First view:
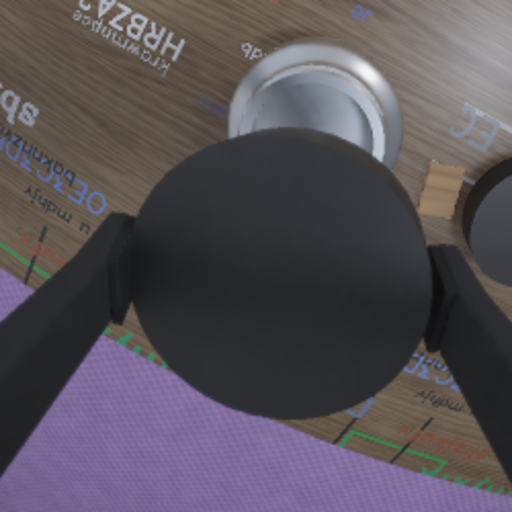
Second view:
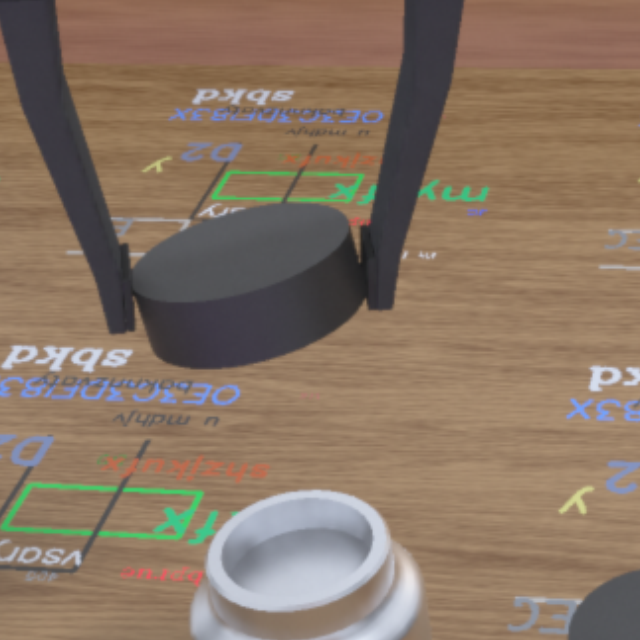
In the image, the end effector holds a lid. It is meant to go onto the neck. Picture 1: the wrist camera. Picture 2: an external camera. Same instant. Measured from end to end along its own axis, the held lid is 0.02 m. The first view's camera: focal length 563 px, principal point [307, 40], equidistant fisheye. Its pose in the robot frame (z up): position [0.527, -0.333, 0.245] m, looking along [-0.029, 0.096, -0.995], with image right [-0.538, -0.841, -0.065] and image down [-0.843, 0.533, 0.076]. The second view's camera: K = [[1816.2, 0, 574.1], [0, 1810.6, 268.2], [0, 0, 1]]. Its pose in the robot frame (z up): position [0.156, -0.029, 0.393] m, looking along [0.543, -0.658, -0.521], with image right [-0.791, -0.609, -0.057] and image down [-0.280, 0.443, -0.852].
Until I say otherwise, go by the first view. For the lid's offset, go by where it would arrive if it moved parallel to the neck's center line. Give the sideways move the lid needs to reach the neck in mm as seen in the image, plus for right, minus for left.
-1 mm
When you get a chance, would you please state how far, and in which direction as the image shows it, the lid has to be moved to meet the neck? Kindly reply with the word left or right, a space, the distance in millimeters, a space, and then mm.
left 1 mm
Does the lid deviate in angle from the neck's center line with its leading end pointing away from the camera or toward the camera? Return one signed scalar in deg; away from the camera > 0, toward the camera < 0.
+7
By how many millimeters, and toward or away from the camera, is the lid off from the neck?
4 mm away from the camera.
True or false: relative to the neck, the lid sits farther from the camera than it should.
True
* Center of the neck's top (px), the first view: [311, 144]
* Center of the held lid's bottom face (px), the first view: [290, 259]
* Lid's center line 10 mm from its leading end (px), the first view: [281, 274]
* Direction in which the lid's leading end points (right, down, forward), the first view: [0.15, 0.07, 0.99]
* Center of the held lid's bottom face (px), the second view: [259, 315]
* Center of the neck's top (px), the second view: [297, 545]
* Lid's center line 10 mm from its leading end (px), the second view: [249, 282]
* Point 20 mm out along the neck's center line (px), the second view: [288, 492]
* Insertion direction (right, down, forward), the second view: [0.06, 0.85, 0.52]
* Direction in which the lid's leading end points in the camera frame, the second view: [0.19, 0.89, 0.41]
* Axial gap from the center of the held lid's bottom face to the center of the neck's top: 84 mm
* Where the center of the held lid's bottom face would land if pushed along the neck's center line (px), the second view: [301, 554]
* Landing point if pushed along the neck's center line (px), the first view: [312, 155]
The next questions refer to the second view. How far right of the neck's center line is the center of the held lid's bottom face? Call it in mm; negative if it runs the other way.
+1
